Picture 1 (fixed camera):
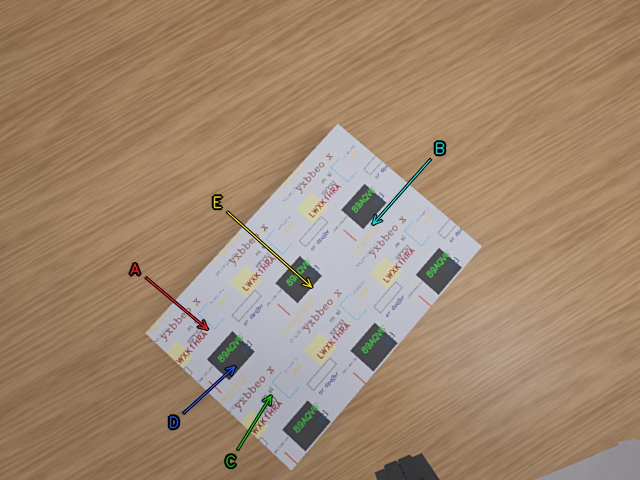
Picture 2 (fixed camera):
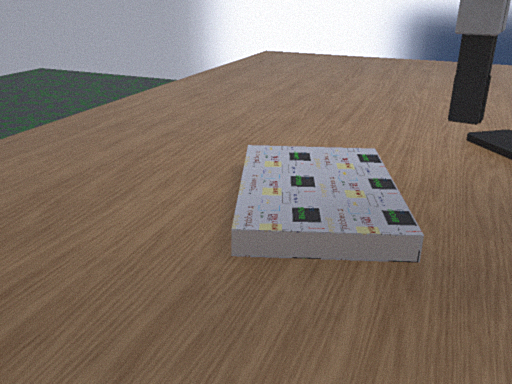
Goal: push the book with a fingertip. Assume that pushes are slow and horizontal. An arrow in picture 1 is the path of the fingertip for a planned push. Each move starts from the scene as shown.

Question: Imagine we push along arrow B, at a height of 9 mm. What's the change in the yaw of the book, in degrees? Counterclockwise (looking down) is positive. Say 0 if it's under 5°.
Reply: 0

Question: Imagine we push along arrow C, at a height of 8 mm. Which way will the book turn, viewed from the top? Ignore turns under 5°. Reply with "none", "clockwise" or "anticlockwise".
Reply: none

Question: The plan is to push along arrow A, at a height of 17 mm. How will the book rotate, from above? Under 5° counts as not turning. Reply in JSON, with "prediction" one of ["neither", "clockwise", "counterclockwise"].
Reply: {"prediction": "counterclockwise"}
